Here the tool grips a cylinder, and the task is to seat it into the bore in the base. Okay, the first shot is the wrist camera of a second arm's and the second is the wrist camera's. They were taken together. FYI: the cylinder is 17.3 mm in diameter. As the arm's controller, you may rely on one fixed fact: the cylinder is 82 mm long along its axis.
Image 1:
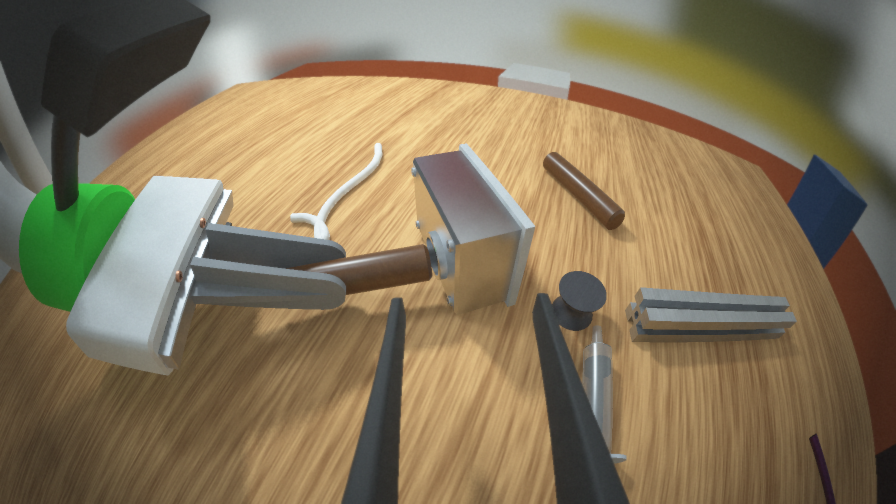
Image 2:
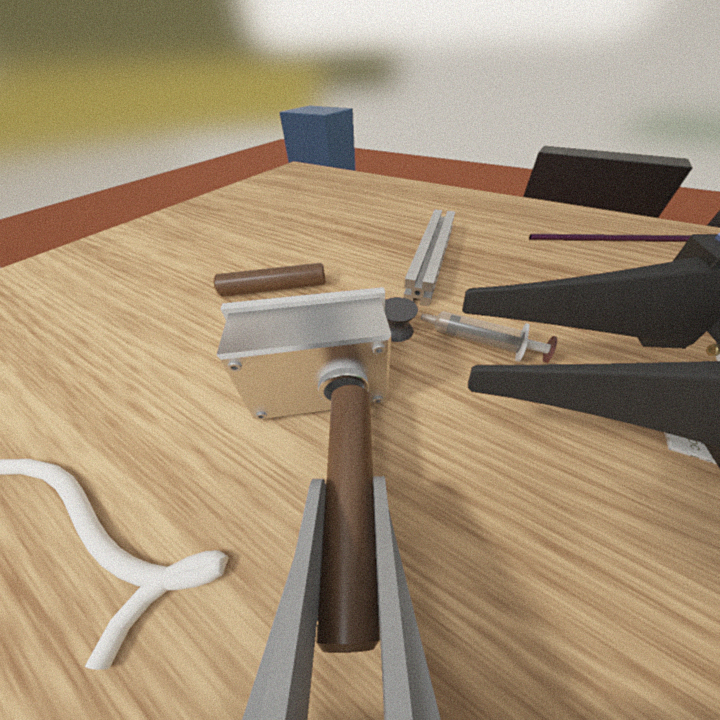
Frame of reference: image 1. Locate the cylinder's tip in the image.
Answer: (429, 261)
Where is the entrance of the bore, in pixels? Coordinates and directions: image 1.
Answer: (432, 256)
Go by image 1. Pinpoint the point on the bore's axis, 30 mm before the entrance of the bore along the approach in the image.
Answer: (369, 271)
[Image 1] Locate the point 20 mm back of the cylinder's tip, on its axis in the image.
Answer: (387, 269)
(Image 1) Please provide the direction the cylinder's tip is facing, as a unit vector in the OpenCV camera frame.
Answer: [0.98, -0.17, 0.12]
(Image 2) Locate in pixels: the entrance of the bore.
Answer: (344, 390)
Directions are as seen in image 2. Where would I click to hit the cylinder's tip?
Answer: (350, 393)
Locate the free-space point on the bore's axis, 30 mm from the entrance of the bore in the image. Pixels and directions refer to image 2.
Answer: (351, 452)
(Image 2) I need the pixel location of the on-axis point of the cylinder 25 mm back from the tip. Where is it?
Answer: (350, 446)
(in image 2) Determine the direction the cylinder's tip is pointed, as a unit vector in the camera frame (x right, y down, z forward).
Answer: [-0.03, -0.75, 0.66]
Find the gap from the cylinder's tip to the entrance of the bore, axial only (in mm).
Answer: 2
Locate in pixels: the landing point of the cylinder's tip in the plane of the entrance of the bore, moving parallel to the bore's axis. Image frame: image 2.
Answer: (350, 389)
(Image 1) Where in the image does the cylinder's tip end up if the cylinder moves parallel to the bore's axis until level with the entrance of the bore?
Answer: (433, 260)
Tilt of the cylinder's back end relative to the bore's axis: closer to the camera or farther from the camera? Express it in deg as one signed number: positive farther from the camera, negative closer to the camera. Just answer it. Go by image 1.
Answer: +6
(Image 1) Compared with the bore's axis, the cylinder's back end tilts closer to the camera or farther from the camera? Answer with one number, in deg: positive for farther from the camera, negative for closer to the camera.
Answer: +6
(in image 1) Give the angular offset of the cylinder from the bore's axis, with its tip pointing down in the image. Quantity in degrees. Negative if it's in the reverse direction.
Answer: +4
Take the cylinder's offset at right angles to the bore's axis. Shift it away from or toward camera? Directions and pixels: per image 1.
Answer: Away
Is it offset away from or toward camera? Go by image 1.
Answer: Toward
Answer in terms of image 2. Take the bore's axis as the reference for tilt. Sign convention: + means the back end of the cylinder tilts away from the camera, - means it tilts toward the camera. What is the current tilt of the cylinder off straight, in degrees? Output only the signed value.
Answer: +2
